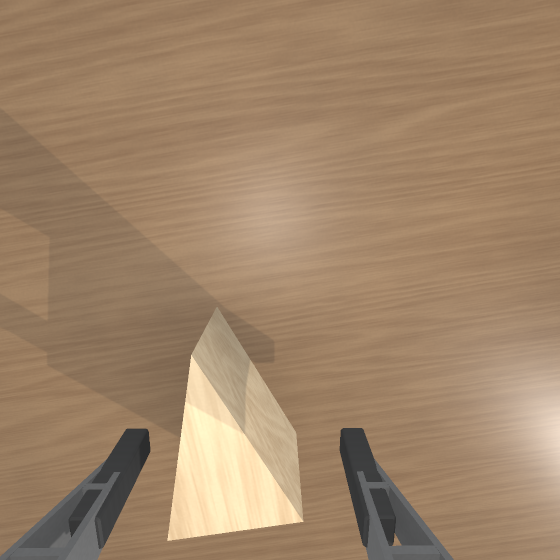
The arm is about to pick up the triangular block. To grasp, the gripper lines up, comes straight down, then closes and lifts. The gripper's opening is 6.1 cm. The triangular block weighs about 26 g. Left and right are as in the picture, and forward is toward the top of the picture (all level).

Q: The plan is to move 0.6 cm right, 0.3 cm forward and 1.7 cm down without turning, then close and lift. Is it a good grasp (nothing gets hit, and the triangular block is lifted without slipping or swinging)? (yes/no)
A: yes

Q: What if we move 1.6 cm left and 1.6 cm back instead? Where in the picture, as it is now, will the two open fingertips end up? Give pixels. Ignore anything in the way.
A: (105, 482) and (289, 482)

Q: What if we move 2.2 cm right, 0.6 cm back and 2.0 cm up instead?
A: (207, 510) and (432, 509)

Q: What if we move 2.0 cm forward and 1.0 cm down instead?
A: (155, 368) and (337, 368)

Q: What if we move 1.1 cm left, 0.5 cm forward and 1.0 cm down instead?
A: (128, 407) and (303, 407)

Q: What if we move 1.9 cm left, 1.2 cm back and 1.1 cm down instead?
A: (111, 449) and (280, 448)
